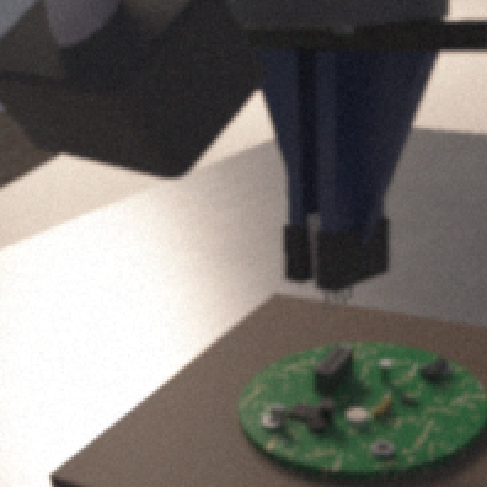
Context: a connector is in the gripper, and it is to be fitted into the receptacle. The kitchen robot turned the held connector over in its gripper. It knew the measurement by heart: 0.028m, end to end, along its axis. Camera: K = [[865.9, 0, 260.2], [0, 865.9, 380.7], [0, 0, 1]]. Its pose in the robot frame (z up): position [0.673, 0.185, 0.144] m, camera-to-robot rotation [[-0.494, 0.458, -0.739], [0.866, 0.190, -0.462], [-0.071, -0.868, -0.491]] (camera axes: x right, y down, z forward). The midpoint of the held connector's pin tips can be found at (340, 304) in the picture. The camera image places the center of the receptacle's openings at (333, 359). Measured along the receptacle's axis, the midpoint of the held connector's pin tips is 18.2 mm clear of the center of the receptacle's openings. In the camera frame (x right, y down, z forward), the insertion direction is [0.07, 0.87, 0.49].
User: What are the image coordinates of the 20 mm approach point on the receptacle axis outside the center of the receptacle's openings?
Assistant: (331, 297)
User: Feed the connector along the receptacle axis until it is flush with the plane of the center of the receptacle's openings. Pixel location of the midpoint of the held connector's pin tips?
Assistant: (341, 360)
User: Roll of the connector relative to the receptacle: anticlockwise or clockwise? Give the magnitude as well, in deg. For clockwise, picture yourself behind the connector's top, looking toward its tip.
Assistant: Unclear from this view: somewhere between 39° clockwise and 11° clockwise. A closer look or another angle would help.
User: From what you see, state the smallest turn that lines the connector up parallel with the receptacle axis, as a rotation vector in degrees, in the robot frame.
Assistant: [-3, 0, 0]
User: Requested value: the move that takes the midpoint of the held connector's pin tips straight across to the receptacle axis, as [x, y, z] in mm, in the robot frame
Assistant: [0.0, -2.6, 0.0]
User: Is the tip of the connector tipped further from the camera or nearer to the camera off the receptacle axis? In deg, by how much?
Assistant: 1° nearer
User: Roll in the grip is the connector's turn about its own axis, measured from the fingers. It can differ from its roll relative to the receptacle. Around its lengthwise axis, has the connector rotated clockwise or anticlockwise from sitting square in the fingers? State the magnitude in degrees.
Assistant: Can't tell exactly from this view: probably between 23° clockwise and 5° anticlockwise. I'd look again from closer, or from another side.
